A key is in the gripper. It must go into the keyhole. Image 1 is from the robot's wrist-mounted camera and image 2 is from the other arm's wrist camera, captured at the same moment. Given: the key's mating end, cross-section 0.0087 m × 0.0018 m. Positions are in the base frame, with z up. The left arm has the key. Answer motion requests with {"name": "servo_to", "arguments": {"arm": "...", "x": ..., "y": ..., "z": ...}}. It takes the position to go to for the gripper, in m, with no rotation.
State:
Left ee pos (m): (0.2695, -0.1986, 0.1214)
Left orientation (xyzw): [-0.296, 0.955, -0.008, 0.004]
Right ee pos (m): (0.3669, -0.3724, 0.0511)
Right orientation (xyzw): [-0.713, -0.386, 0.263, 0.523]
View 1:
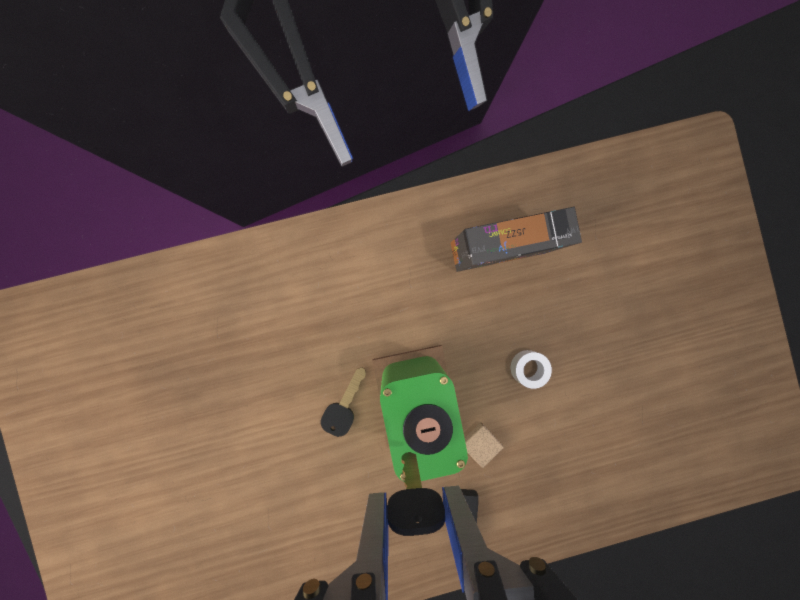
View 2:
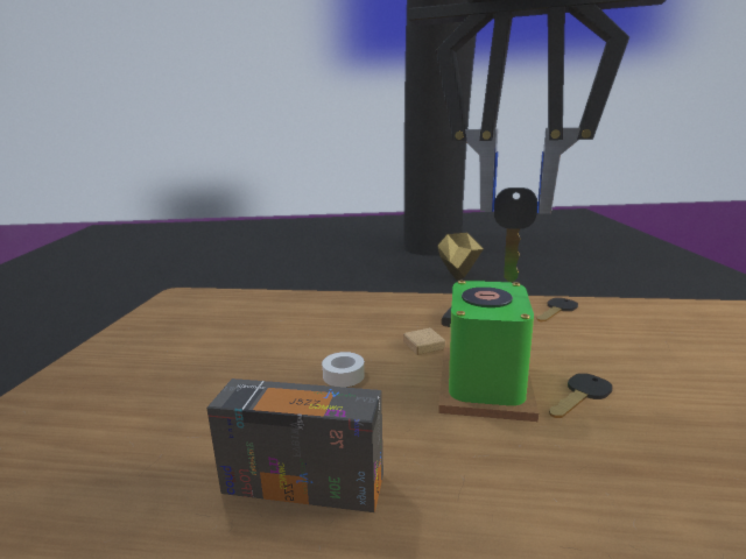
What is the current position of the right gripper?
(0.3669, -0.3724, 0.0511)
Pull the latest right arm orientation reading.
[-0.713, -0.386, 0.263, 0.523]
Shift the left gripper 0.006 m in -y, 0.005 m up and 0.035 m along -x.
{"name": "servo_to", "arguments": {"arm": "left", "x": 0.2345, "y": -0.2046, "z": 0.1264}}
